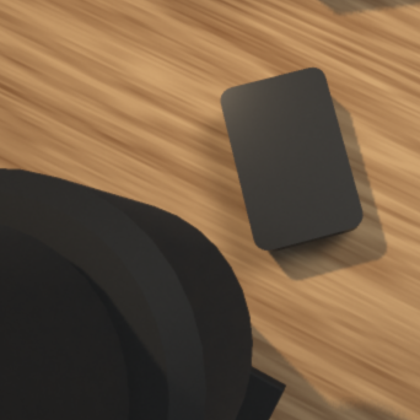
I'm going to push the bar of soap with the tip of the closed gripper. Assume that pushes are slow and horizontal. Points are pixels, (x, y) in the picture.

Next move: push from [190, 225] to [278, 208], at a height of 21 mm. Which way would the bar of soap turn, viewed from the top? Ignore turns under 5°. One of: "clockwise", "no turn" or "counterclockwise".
counterclockwise
